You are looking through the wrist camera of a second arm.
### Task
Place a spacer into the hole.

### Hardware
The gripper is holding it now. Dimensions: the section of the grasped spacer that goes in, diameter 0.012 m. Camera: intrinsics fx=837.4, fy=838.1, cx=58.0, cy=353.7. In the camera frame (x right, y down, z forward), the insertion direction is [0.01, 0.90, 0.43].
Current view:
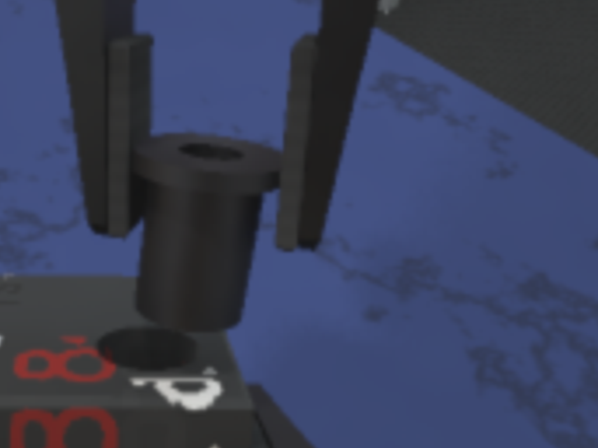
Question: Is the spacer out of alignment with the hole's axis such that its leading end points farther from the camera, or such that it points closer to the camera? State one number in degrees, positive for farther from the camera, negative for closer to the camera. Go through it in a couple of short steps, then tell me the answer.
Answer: If it were straight, the spacer would be seen about 68° from end-on
It's seen about 67° from end-on
Its back end leans 68 - 67 = 1° closer to the camera, so its leading end points farther from the camera
So: 1

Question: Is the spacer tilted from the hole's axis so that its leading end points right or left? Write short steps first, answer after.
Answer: Leading end at (187, 309)
10 mm back along its center line: (200, 223)
If it were straight, that would be at (193, 222)
The difference has a component of 7.4 px right
At about 9.54 px/mm, that's 7.4 / 9.54 = 0.8 mm
Its back end leans asin(0.8 / 10) = 5° that way, so its leading end points left
So: Left

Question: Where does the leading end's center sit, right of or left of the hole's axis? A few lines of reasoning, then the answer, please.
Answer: Leading end at (187, 309), hole at (147, 347)
Gap along the axis ≈ 6.3 mm
Pushed straight in, it lands at (184, 359)
Its miss has a component of 37.2 px right
Scale that way ≈ 8.65 px/mm
Offset = 37.2 / 8.65 = 4.3 mm
So: Right

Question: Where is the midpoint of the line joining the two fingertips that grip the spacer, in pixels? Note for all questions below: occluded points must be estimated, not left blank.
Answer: (207, 231)

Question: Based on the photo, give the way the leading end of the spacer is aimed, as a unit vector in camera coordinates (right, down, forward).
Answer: [-0.07, 0.89, 0.46]
